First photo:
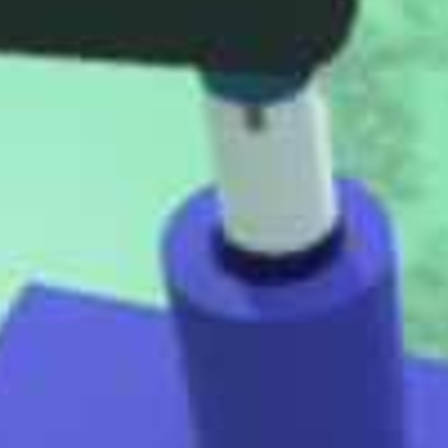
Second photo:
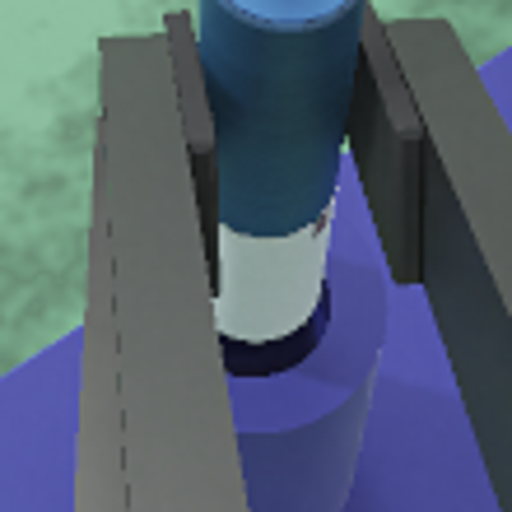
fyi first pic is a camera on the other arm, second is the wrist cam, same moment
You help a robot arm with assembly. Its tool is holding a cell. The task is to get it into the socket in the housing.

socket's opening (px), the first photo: (277, 240)
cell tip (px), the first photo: (278, 217)
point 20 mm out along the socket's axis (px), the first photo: (254, 69)
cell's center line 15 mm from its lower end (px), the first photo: (261, 90)
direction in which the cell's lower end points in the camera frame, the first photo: [-0.06, 0.68, 0.73]
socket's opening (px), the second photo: (249, 300)
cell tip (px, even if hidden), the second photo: (254, 280)
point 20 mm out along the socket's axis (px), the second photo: (261, 176)
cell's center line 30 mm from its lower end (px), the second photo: (274, 77)
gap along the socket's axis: 2.7 mm
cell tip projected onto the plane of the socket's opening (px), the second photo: (252, 296)
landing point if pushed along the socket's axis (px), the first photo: (281, 239)

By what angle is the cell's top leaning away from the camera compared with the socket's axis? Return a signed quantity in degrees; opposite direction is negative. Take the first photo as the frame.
0

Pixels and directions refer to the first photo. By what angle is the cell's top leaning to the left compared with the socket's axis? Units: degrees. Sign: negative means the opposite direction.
0
